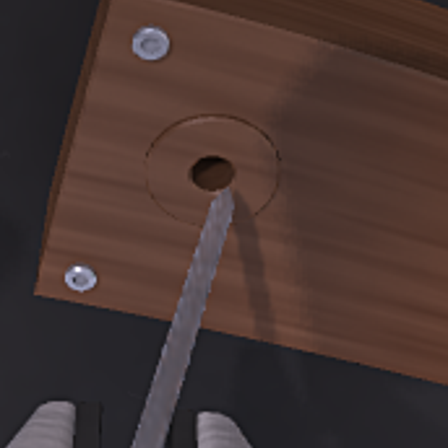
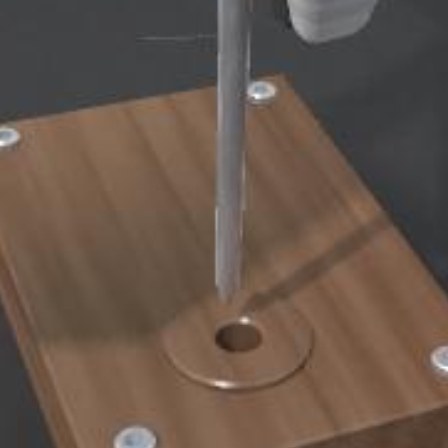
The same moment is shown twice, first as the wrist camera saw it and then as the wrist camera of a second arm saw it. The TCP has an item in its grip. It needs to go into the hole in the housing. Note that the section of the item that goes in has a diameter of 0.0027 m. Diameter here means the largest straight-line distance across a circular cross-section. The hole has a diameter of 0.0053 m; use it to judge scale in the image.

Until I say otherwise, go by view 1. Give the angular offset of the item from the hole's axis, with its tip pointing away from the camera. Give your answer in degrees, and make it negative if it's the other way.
4
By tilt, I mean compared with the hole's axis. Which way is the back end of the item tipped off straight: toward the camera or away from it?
The back end is tipped toward the camera.
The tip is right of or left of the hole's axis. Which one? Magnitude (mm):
1.8 mm right
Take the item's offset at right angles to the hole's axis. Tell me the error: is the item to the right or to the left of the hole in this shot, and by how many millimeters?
To the right, 1.8 millimeters
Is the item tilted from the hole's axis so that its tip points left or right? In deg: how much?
11 degrees right
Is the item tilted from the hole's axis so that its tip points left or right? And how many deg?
11 degrees right
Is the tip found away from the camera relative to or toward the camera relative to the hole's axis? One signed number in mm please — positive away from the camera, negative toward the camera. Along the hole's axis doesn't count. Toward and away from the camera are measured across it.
-0.1
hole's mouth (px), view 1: (212, 175)
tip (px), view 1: (228, 188)
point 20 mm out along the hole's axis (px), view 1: (217, 276)
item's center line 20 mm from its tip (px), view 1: (198, 283)
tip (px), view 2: (226, 305)
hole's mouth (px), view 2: (238, 335)
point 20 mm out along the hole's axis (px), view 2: (229, 178)
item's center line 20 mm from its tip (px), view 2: (230, 168)
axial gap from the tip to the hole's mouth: 3.1 mm
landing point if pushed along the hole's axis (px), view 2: (228, 327)
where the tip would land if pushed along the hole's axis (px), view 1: (227, 174)
